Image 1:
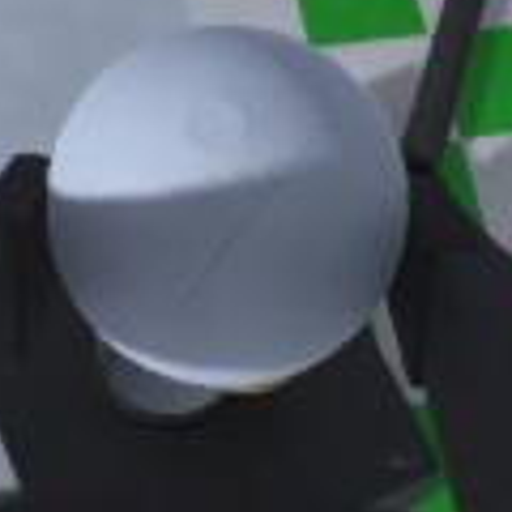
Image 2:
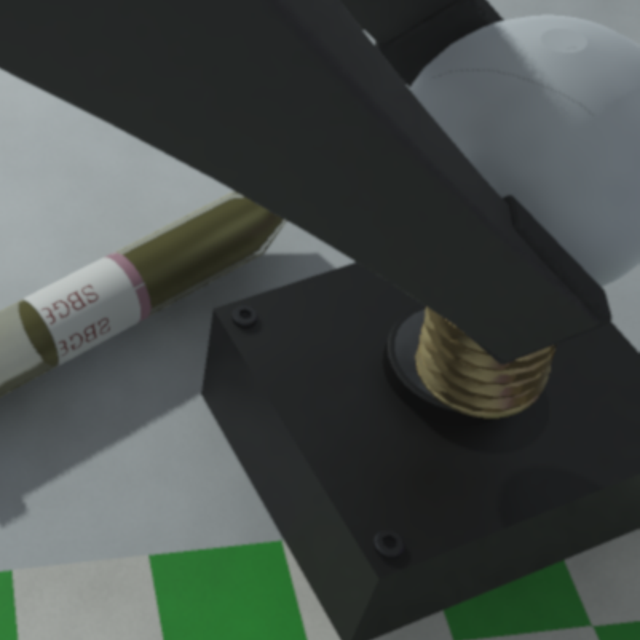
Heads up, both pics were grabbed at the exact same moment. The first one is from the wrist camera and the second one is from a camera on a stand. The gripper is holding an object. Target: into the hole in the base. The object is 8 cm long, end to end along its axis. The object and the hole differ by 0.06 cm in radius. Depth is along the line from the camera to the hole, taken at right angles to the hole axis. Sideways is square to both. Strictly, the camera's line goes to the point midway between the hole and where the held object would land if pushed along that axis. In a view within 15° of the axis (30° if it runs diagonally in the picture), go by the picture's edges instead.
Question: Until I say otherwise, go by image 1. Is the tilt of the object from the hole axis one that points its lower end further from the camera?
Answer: yes
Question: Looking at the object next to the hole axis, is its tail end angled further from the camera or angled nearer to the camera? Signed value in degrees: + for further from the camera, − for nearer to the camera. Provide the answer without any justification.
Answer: -5
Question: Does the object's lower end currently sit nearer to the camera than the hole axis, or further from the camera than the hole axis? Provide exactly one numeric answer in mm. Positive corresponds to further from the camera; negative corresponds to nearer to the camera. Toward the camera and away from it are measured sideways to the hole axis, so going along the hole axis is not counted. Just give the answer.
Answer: -0.7
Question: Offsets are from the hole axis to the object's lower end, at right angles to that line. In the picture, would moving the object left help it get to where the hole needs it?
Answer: Yes
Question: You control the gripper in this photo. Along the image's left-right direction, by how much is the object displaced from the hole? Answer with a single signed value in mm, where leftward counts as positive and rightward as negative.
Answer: -14.1 mm
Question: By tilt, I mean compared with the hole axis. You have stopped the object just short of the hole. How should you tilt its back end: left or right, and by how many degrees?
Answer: Right, 5°
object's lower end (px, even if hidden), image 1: [247, 326]
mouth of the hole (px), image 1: [169, 346]
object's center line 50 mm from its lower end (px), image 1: [229, 221]
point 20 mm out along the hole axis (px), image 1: [167, 305]
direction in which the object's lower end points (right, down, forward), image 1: [0.11, 0.41, 0.90]
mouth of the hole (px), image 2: [456, 354]
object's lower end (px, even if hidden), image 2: [478, 371]
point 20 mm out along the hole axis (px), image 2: [480, 298]
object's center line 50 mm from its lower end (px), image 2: [526, 186]
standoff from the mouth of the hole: 13.2 mm
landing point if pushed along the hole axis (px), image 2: [462, 407]
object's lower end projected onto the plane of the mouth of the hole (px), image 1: [244, 352]
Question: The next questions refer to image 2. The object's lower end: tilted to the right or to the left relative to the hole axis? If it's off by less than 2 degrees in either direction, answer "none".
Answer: right
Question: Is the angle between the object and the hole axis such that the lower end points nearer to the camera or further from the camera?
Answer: nearer
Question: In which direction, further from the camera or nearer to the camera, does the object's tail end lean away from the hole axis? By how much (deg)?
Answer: further, 3 degrees
